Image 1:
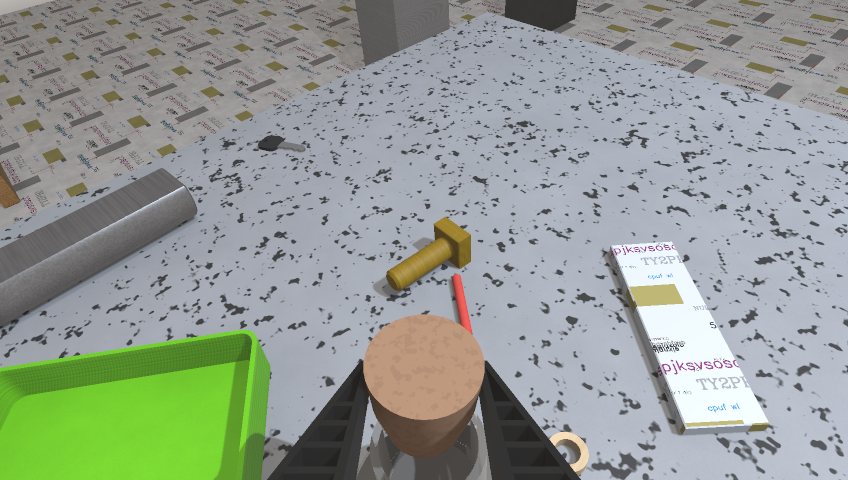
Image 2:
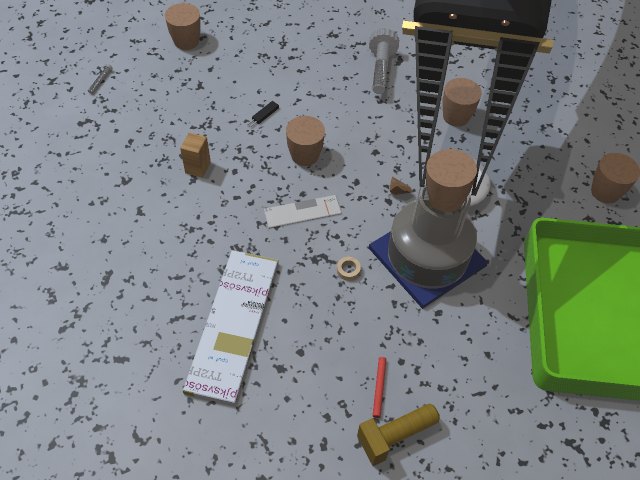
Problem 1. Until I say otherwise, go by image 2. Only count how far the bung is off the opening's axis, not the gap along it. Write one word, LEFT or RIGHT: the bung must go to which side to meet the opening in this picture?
LEFT
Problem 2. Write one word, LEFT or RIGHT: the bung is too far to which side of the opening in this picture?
RIGHT
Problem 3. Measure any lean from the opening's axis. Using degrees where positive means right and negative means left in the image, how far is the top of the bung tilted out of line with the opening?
-4°
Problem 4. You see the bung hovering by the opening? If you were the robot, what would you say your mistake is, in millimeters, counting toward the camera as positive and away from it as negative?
+5.1 mm
